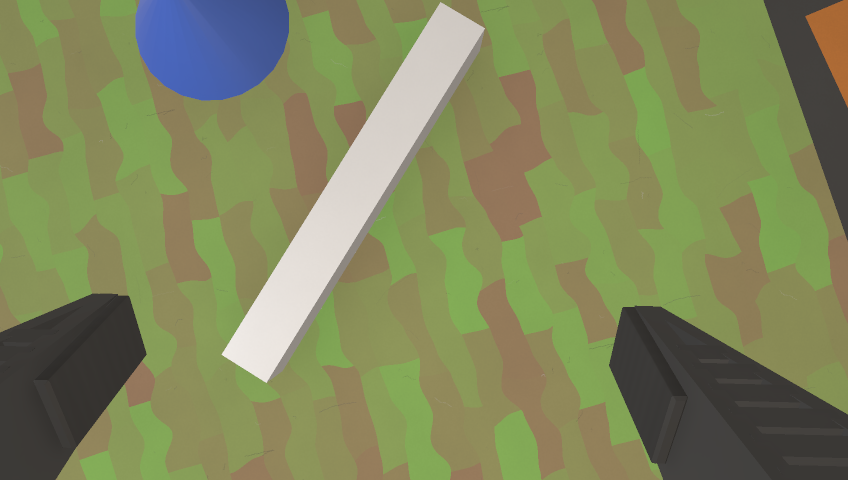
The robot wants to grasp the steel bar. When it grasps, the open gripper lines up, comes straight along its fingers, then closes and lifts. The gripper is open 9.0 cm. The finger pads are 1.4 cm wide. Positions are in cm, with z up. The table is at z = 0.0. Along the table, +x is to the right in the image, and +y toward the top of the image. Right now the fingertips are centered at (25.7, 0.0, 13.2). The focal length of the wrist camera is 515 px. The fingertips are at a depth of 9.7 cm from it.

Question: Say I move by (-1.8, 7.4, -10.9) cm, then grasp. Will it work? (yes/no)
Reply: no

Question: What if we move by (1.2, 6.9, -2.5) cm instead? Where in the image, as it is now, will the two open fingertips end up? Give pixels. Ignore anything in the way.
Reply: (251, 30) and (621, 36)

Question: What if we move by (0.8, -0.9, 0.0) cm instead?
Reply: (179, 374) and (657, 385)
